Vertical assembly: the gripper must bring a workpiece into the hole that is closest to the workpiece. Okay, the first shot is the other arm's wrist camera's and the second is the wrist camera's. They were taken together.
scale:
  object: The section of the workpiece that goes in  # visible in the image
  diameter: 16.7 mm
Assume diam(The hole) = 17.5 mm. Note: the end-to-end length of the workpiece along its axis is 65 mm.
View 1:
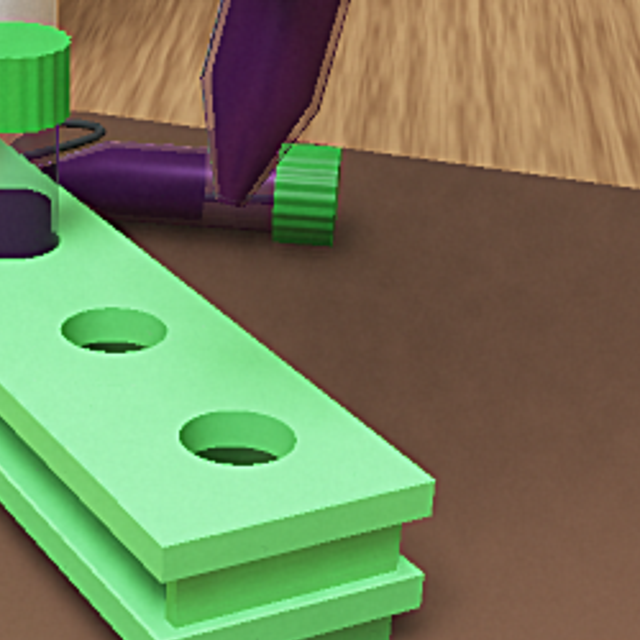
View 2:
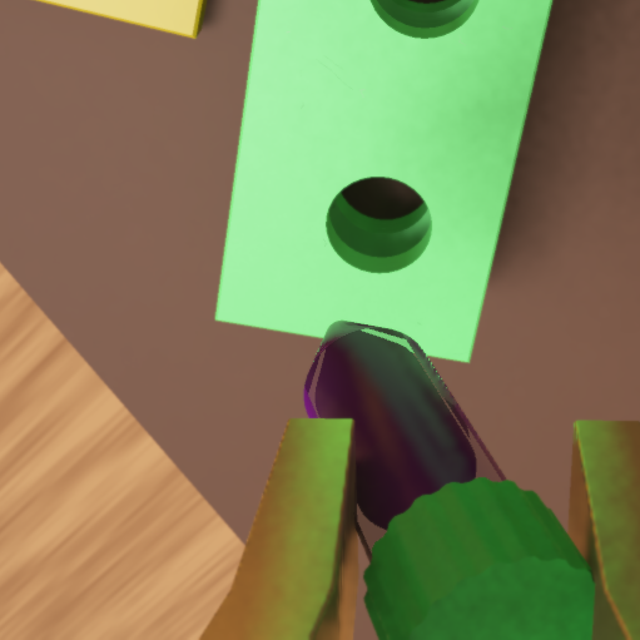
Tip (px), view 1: (229, 203)
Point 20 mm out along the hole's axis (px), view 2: (372, 280)
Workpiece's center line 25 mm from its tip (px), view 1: (280, 19)
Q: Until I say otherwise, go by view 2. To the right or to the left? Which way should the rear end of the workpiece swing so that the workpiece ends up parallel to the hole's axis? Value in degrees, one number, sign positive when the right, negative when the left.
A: -18
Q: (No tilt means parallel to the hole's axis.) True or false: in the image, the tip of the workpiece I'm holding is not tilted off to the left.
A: False
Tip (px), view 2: (340, 334)
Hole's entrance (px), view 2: (378, 225)
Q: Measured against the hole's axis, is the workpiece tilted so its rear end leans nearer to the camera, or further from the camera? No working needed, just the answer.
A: Nearer
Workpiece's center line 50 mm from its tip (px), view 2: (457, 555)
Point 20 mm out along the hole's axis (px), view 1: (244, 312)
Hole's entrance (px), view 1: (237, 437)
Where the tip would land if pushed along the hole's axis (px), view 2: (357, 222)
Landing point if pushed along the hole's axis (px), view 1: (217, 442)
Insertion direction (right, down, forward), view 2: [0.00, -0.39, 0.92]
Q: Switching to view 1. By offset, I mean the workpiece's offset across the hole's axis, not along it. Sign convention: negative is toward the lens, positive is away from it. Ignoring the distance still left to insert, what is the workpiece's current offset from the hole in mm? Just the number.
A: -1.9
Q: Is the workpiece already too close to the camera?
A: Yes
